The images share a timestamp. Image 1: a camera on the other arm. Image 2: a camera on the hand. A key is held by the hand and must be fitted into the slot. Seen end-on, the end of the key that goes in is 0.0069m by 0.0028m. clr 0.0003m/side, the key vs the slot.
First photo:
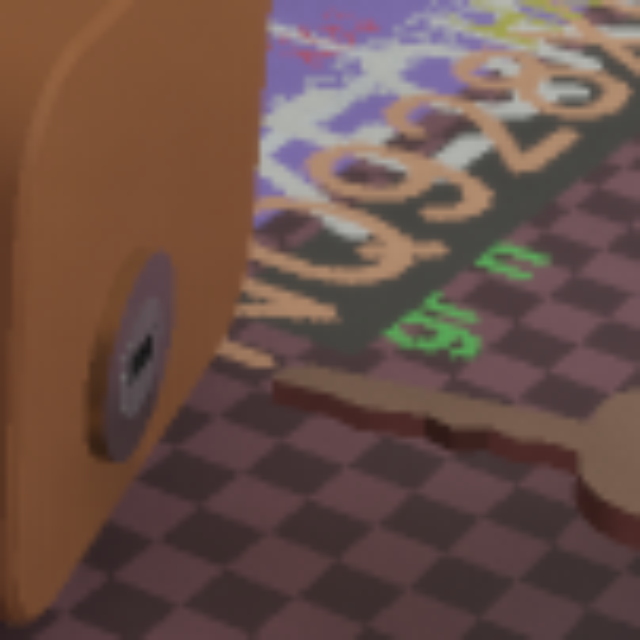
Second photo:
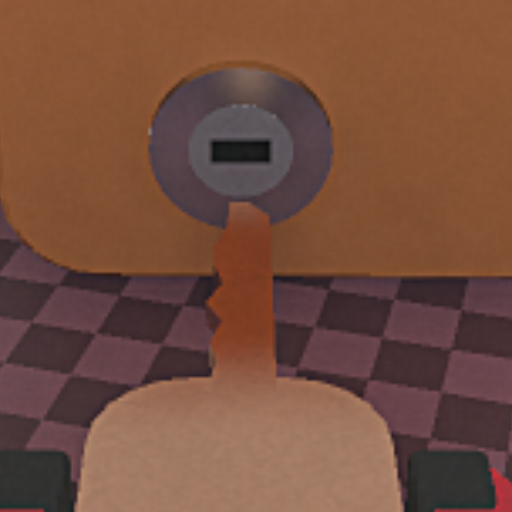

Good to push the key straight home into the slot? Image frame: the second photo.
Yes. It's lined up and straight, so slide it straight in.
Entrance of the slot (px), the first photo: [141, 357]
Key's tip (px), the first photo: [274, 386]
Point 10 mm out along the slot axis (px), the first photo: [232, 377]
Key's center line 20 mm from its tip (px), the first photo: [462, 425]
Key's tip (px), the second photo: [239, 212]
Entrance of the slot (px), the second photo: [240, 151]
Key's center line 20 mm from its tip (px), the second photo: [239, 315]
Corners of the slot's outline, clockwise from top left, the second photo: [210, 139], [271, 139], [271, 163], [210, 163]
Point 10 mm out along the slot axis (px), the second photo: [239, 192]
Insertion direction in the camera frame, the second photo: [0.01, -0.50, 0.86]
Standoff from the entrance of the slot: 14.5 mm
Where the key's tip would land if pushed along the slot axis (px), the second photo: [240, 151]
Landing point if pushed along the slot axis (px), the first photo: [141, 357]
